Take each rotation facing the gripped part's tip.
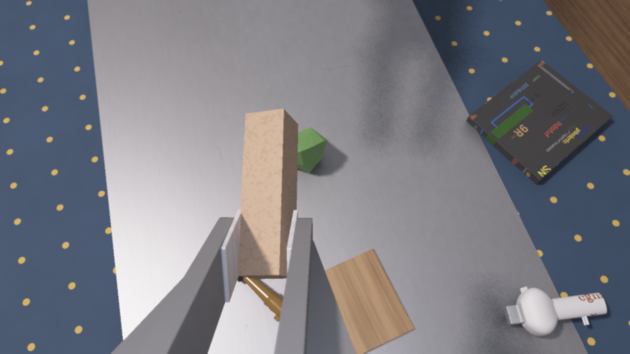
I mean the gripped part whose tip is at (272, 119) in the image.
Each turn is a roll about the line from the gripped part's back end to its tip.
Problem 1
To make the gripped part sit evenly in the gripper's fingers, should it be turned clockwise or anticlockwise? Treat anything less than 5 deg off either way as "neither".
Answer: anticlockwise
